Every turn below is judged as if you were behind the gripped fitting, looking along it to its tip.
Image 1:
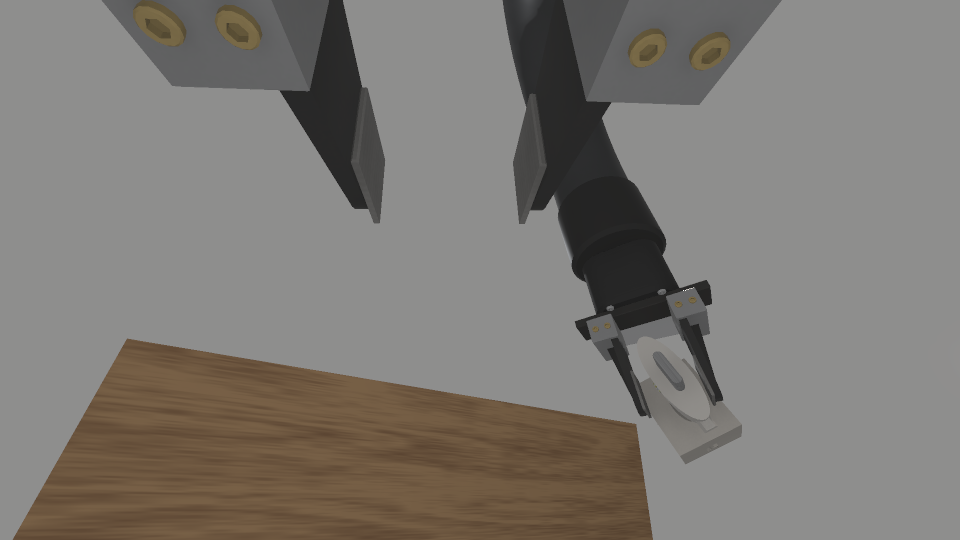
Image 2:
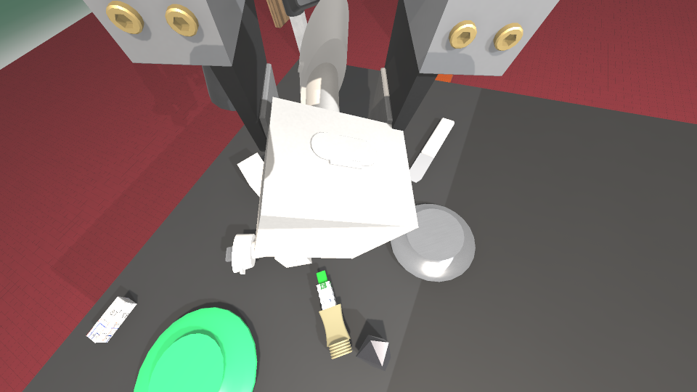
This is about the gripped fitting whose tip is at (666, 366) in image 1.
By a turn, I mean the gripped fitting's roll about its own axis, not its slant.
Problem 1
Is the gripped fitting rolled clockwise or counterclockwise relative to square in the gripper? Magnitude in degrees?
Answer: clockwise, 16 degrees
